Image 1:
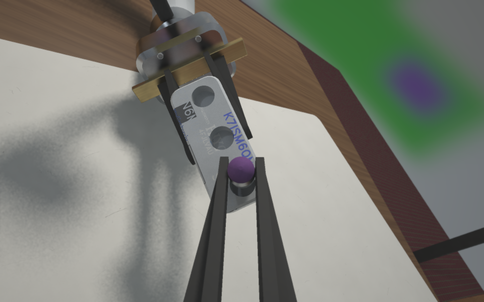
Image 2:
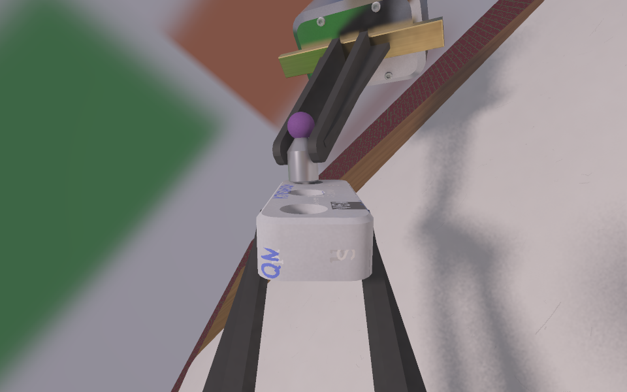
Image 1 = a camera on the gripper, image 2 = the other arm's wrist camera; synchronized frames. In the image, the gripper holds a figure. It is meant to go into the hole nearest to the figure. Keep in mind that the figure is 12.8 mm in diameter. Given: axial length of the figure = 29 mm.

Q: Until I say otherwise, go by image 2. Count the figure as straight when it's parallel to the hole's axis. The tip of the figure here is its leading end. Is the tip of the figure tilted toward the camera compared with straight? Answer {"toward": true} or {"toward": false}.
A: {"toward": true}
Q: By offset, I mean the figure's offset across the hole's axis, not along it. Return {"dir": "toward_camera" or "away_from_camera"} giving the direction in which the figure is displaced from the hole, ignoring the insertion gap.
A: {"dir": "toward_camera"}
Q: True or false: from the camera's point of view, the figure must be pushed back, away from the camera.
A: True
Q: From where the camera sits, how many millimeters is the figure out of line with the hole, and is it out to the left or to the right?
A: 2 mm, to the left
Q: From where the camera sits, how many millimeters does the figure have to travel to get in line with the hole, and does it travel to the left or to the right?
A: 2 mm, to the right
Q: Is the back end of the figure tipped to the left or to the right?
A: left
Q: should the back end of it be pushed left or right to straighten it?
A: right
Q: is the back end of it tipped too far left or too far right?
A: left
